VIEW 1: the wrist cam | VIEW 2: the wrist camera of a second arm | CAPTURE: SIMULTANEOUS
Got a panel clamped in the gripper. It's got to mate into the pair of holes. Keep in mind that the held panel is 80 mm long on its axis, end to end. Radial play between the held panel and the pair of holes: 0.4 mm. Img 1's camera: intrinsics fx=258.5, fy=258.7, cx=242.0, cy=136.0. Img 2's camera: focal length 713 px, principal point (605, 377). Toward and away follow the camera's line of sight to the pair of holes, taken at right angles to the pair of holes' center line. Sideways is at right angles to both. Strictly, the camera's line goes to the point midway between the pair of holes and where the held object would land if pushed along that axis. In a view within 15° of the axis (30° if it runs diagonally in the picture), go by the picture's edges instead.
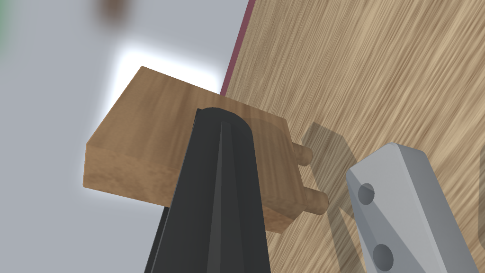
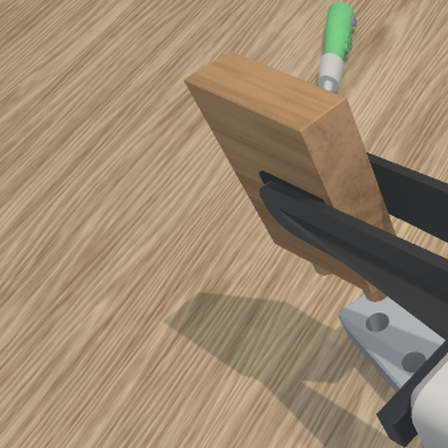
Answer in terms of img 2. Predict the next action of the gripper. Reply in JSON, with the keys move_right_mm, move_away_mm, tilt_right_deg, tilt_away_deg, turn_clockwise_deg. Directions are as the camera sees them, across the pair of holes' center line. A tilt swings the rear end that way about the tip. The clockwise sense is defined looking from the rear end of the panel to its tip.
{"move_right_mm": 4.6, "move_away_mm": -14.8, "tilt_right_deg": -1, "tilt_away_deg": -4, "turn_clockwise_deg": 15}
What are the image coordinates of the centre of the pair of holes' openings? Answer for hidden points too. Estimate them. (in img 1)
(373, 223)
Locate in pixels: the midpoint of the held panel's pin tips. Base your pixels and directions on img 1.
(314, 178)
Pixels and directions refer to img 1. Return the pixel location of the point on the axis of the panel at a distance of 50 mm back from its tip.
(200, 142)
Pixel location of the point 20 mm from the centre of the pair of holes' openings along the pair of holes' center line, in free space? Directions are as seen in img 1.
(332, 216)
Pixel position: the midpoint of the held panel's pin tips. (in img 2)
(352, 280)
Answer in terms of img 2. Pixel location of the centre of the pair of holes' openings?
(395, 341)
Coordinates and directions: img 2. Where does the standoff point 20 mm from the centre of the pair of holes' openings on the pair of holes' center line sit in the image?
(381, 312)
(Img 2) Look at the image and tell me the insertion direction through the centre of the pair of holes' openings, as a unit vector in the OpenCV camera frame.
[0.01, 0.51, 0.86]
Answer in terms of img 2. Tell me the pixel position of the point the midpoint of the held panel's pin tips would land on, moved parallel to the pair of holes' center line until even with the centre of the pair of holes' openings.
(371, 319)
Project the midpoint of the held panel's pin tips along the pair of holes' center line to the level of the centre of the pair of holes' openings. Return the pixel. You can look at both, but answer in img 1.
(362, 189)
